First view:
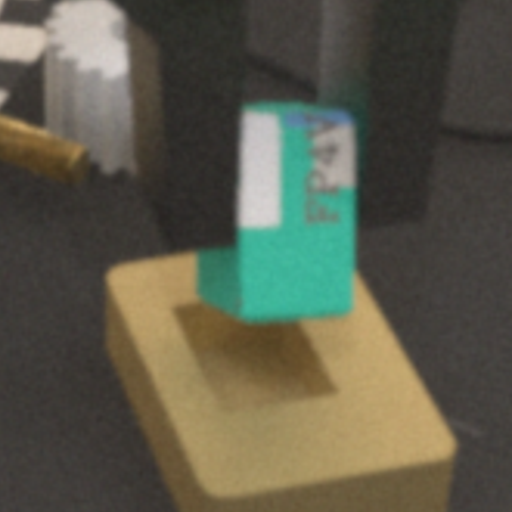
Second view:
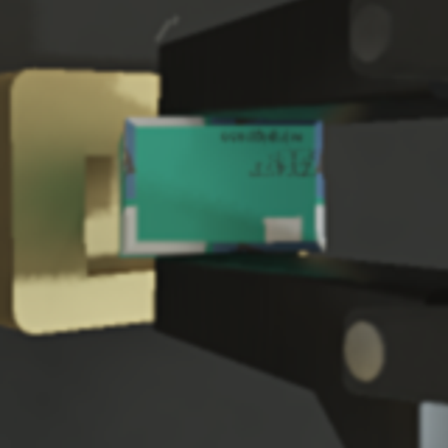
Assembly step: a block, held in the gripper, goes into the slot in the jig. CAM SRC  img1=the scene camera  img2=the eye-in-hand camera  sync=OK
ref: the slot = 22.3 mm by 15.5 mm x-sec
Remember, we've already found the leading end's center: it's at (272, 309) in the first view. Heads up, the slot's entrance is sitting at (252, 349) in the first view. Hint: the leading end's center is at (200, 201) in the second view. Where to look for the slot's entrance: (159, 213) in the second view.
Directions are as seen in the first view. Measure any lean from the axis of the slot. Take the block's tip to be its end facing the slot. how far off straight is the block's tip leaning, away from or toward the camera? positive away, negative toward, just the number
-30°
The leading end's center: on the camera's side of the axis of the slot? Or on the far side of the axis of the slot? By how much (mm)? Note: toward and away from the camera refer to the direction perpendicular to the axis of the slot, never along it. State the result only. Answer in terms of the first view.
1 mm to the camera's side
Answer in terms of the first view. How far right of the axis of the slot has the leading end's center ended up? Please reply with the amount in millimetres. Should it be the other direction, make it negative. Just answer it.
2
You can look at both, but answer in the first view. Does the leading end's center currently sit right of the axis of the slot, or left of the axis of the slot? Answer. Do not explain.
right
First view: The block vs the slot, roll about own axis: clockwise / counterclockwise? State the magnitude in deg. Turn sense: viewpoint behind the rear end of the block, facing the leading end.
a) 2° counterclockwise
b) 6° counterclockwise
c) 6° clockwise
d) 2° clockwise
d
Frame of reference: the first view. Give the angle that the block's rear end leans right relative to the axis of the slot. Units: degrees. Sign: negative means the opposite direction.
-4
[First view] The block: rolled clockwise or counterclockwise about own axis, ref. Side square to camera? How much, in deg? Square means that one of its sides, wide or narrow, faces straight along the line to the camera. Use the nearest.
17° counterclockwise
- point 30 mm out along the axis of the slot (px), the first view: (266, 155)
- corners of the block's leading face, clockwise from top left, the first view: (204, 302), (295, 297), (343, 317), (246, 323)
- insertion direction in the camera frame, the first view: [0.00, 0.75, 0.66]
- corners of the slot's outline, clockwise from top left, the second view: (84, 155), (225, 154), (226, 265), (86, 277)
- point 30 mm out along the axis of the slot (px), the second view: (309, 220)
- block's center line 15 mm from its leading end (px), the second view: (215, 191)
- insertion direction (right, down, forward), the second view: [-0.60, 0.00, 0.80]
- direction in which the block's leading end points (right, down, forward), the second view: [-0.12, 0.10, 0.99]
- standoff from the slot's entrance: 7 mm
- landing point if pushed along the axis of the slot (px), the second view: (168, 200)
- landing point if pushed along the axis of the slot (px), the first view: (268, 354)
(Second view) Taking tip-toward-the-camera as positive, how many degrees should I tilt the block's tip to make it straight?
30 degrees
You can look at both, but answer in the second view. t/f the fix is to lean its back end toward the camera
false
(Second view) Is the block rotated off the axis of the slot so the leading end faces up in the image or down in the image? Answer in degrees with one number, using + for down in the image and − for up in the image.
4
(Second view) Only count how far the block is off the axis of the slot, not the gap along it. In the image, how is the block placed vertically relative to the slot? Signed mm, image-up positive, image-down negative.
+2 mm
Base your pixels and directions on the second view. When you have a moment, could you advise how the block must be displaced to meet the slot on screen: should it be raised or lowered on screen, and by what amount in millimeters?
Lowered, 2 mm
